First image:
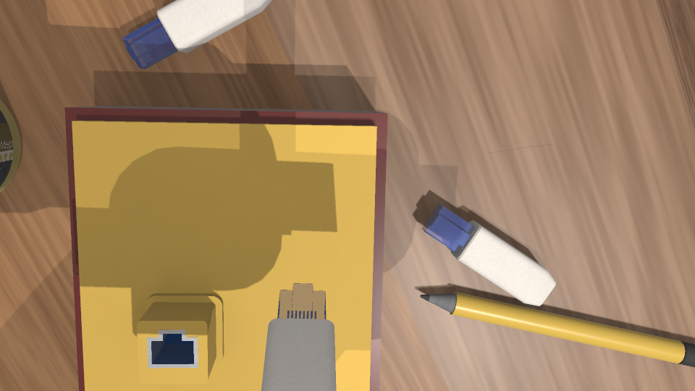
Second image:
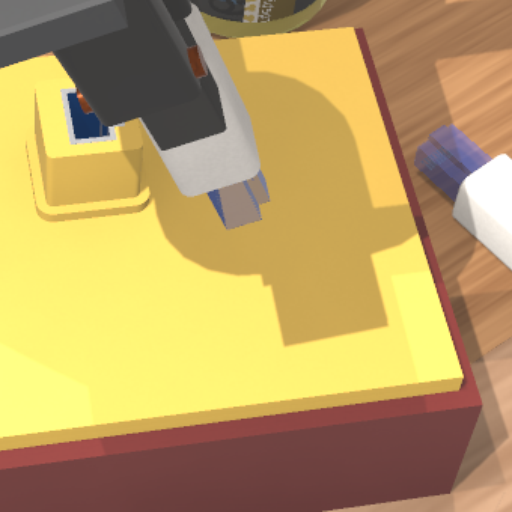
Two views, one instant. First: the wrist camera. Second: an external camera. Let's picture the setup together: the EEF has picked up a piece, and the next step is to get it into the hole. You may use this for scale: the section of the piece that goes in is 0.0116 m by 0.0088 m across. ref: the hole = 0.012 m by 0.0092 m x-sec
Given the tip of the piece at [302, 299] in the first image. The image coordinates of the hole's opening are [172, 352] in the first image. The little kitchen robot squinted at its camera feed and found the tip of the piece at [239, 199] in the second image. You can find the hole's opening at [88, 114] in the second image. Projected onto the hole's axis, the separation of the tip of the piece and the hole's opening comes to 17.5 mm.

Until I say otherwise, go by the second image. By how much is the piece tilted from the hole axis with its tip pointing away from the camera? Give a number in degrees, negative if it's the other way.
5

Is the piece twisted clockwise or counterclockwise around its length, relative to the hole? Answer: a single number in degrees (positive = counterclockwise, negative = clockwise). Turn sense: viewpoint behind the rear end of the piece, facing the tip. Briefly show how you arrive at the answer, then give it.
Across its tip, its midline runs from [216, 206] to [262, 192]
Matched to the hole, that would run from [216, 207] to [262, 191]
So it's rolled about 2° clockwise
So: -2

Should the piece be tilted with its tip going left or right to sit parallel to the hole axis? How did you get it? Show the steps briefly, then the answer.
Tip at [239, 199]
10 mm back along its center line: [223, 169]
If it were straight, that would be at [244, 165]
The difference has a component of 19.8 px left
At about 5.66 px/mm, that's 19.8 / 5.66 = 3.5 mm
Its rear end leans asin(3.5 / 10) = 20° that way, so its tip points right
So: Left

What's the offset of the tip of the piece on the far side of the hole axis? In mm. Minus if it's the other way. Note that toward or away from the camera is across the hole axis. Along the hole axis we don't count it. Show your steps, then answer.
The second image: tip at [239, 199], hole at [88, 114]
The first image: tip at [302, 299], hole at [172, 352]
Let g be the gap along the axis, d the offset away from the second image's camera, and s the offset to the right in the second image
s ≈ 29.8 mm
In the second image it looks -14.5 mm out along the axis: 0.63 g + 0.77 d - 0.05 s = -14.5
In the first image it looks 22.7 mm across the axis (right is positive): -0.97 d - 0.25 s = 22.7
Solving: g = 17.3 mm, d = -31.1 mm
So: -31.1
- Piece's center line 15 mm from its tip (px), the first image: [300, 340]
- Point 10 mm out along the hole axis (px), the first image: [164, 367]
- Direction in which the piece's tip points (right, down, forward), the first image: [-0.03, -0.50, 0.87]
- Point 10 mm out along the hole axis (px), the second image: [89, 82]
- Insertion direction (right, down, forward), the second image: [-0.07, 0.62, 0.79]
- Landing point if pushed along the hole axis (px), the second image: [231, 254]
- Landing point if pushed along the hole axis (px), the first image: [303, 279]

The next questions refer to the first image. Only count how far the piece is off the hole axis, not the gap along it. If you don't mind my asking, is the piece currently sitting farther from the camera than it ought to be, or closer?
closer
